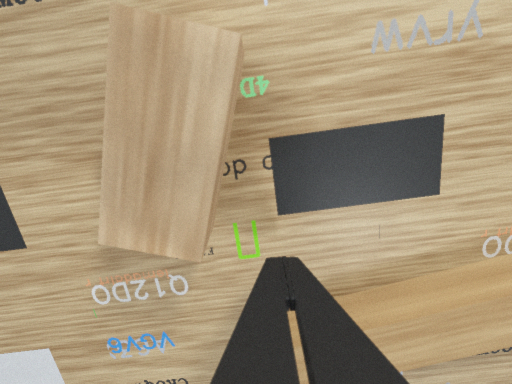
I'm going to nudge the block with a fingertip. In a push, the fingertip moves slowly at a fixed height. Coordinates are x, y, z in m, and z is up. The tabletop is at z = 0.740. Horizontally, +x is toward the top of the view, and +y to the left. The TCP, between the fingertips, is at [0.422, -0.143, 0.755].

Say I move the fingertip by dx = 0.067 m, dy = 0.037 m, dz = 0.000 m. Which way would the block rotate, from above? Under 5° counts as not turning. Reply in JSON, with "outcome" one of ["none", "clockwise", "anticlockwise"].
{"outcome": "anticlockwise"}
